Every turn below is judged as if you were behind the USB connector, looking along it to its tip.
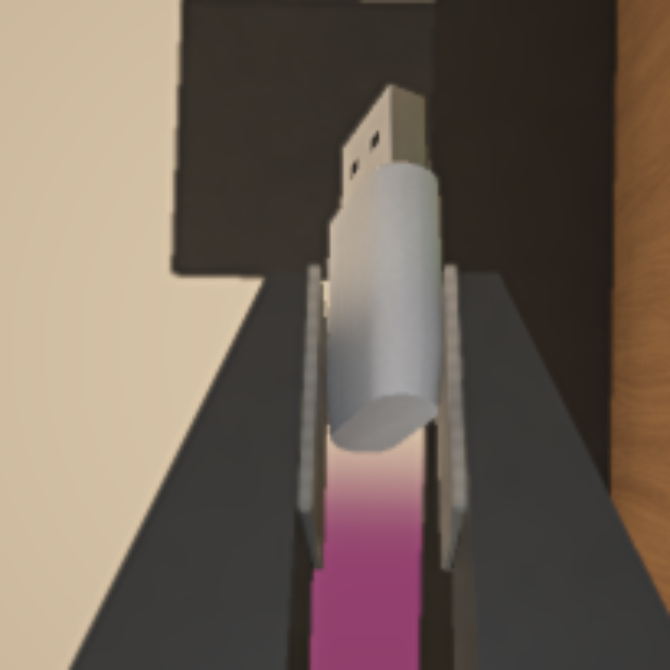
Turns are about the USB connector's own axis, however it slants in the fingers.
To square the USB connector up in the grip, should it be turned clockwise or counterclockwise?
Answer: Counterclockwise

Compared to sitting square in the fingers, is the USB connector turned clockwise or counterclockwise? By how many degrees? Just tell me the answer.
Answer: 28° clockwise
